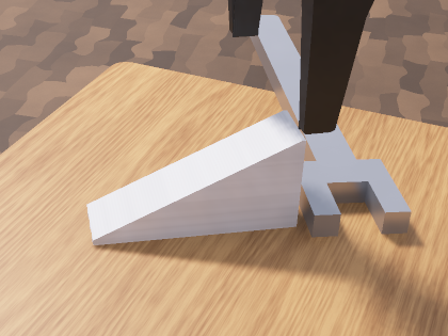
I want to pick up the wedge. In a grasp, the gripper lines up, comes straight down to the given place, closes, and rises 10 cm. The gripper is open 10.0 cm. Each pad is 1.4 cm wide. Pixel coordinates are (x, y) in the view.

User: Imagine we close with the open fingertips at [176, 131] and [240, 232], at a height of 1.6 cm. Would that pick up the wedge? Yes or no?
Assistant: Yes
